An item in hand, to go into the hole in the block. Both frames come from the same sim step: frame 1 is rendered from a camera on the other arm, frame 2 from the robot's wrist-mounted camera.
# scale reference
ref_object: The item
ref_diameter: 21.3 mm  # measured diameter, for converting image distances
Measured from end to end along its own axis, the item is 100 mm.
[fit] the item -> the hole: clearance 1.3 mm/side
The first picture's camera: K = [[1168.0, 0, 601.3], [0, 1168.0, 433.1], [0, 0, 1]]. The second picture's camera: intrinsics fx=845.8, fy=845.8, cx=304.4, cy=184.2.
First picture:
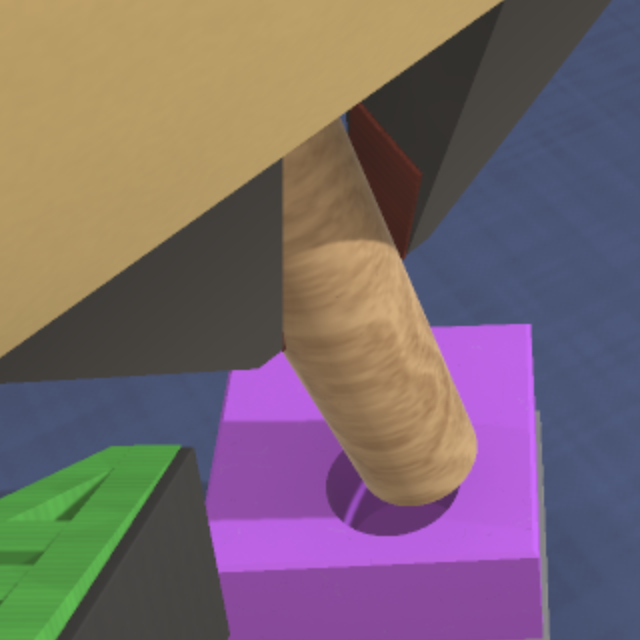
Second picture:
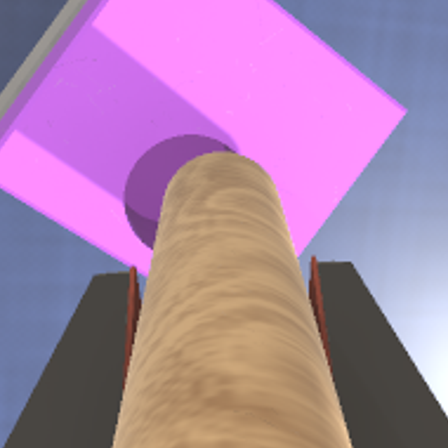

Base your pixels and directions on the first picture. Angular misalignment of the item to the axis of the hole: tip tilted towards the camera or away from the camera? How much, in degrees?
4° away

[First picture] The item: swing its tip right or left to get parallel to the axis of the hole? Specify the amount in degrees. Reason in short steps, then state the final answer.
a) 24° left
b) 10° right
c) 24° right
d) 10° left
Tip at [418, 452]
50 mm back along its center line: [323, 272]
If it were straight, that would be at [378, 240]
The difference has a component of 60.4 px left
At about 7.19 px/mm, that's 60.4 / 7.19 = 8.4 mm
Its back end leans asin(8.4 / 50) = 10° that way, so its tip points right
=> d

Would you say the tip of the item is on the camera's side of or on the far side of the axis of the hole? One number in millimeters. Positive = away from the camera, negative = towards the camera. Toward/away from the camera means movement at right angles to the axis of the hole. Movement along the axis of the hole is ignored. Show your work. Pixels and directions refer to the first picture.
The first picture: tip at [418, 452], hole at [393, 480]
The second picture: tip at [222, 208], hole at [189, 197]
Let g be the gap along the axis, d the offset away from the first picture's camera, and s the offset to the right in the first picture
s ≈ 5.1 mm
In the first picture it looks 3.8 mm out along the axis: 0.6 g + 0.8 d - 0.02 s = 3.8
In the second picture it looks 4.7 mm out along the axis: 0.31 g - 0.55 d + 0.78 s = 4.7
Solving: g = 4.7 mm, d = 1.3 mm
=> 1.3
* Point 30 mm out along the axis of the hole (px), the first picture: [369, 368]
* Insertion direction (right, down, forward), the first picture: [-0.01, 0.62, 0.78]
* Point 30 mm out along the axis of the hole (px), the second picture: [221, 250]
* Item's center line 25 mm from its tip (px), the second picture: [224, 254]
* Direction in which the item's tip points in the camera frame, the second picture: [-0.11, -0.25, 0.96]
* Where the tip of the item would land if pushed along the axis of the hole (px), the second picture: [217, 201]
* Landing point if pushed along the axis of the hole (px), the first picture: [421, 468]

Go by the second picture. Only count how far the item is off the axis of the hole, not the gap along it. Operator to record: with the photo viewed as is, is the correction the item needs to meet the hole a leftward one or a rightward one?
Leftward

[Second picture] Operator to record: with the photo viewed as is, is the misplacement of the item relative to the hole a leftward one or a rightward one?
Rightward
